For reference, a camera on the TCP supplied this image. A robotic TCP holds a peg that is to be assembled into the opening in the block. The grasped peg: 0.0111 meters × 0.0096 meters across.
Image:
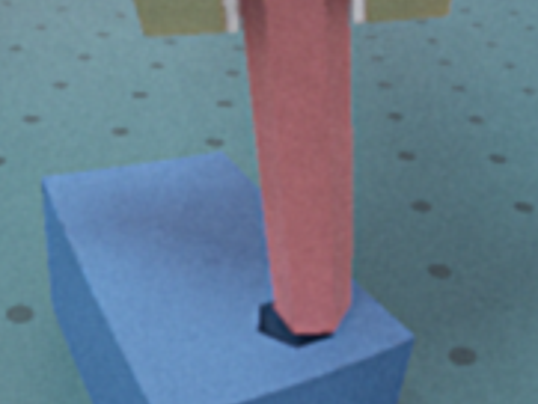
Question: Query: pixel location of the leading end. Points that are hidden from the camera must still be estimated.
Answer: [313, 308]
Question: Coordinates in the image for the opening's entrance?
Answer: [296, 320]
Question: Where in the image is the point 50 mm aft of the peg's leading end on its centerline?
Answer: [296, 30]
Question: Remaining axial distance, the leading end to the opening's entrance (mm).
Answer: 1.6 mm
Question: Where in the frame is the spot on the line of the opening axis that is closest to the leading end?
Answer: [297, 312]
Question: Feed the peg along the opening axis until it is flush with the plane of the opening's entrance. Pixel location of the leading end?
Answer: [312, 315]
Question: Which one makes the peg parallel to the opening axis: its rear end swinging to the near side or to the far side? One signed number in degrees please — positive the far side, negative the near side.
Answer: 16
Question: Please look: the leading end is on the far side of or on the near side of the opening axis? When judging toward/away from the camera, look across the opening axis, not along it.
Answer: Far side
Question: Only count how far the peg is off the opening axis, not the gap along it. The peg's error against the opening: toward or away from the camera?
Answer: Away
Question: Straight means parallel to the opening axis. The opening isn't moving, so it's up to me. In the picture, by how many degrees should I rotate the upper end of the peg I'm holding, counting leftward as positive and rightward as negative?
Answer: -6°
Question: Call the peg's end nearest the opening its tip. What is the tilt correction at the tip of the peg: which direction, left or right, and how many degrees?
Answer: Left, 6°
